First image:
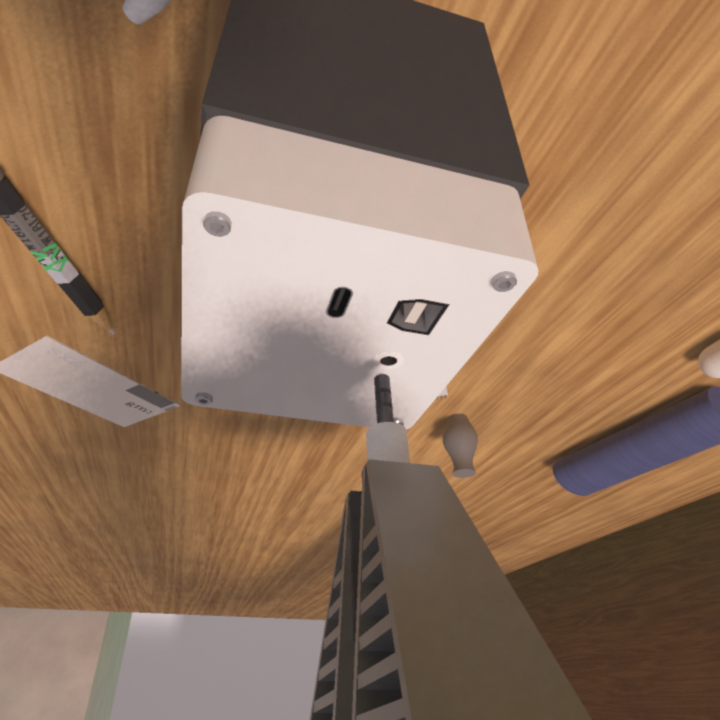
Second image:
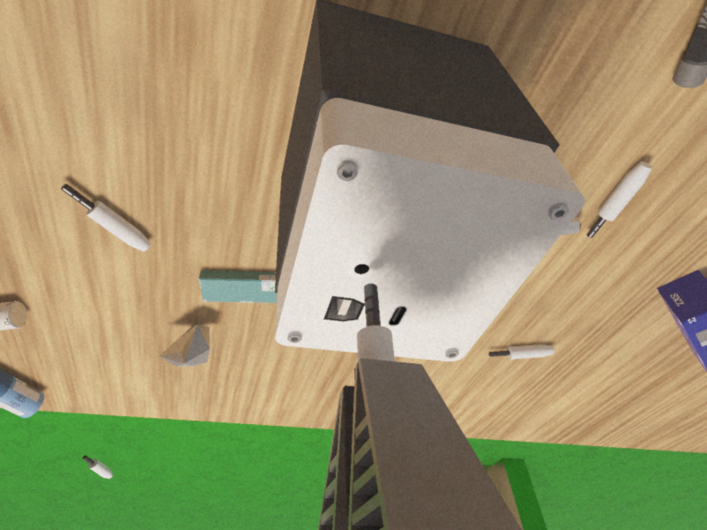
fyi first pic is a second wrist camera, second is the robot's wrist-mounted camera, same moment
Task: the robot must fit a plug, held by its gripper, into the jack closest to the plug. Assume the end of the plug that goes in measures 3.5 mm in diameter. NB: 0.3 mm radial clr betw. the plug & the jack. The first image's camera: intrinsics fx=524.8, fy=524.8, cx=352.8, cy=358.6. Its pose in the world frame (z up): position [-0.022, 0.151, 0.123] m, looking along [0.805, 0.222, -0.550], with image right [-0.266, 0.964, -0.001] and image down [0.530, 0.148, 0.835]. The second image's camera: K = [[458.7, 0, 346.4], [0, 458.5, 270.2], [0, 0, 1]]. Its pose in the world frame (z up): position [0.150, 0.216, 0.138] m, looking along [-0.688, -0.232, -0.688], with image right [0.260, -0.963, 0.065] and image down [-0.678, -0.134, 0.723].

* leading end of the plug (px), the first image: [381, 376]
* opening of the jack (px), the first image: [388, 360]
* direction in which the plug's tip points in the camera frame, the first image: [-0.03, -0.78, 0.62]
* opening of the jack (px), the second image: [361, 269]
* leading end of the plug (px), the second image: [370, 285]
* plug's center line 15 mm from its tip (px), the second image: [374, 338]
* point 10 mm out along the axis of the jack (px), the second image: [365, 299]
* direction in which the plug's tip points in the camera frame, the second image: [-0.03, -0.78, 0.62]
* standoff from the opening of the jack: 5 mm
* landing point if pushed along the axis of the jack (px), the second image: [368, 271]
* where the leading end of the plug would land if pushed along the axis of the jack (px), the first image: [381, 358]
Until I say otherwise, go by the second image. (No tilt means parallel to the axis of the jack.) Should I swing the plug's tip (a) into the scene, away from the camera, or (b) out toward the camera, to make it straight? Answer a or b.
a
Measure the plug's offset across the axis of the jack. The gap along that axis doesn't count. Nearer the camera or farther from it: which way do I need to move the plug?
Nearer the camera.
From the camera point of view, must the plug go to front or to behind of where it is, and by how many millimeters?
To front, 1 mm
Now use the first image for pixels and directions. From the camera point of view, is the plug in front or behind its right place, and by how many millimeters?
In front, 1 mm
